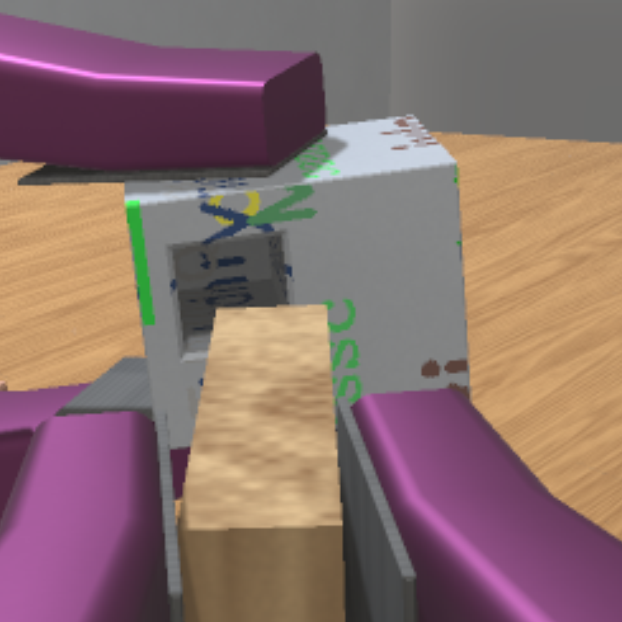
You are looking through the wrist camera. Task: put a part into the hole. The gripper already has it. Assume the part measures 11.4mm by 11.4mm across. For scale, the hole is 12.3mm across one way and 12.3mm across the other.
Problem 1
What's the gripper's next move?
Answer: Tilt the part's tail end 5° right and 4° farther from the camera, pivoting on its tip. Turn it 4° counterclockwise, as seen from its tail end. Move the part 2.4 mm left and 3.3 mm closer to the camera. Then push it straight in.
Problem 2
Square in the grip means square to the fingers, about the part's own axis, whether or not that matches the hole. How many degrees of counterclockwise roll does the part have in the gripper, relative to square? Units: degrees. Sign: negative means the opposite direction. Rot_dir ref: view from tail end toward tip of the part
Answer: 0
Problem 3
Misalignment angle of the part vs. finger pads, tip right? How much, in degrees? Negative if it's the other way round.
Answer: 6
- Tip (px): [273, 359]
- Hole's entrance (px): [233, 296]
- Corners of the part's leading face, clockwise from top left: [216, 309], [326, 304], [329, 409], [221, 413]
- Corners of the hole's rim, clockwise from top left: [172, 250], [282, 235], [293, 341], [185, 355]
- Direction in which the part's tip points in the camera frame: [0.08, -0.34, 0.94]
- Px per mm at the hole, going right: 8.9
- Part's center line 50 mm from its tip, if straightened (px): [330, 557]
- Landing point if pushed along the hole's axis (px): [261, 318]
